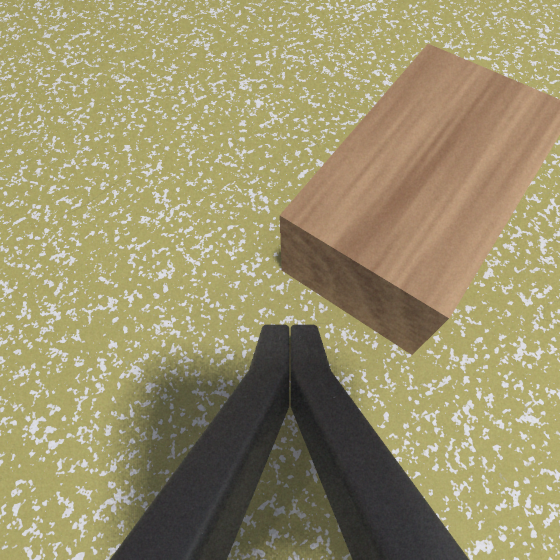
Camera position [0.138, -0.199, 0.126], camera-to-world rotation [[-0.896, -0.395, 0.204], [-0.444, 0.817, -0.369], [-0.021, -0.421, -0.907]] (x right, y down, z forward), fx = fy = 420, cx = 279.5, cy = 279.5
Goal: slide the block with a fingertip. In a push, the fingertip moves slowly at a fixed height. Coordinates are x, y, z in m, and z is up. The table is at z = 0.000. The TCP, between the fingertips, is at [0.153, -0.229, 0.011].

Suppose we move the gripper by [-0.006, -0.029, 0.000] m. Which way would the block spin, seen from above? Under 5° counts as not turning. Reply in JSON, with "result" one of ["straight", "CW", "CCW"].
{"result": "straight"}

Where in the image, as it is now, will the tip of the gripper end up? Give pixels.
[349, 270]

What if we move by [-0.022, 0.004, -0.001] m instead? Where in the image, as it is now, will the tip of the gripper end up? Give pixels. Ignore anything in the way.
[354, 394]
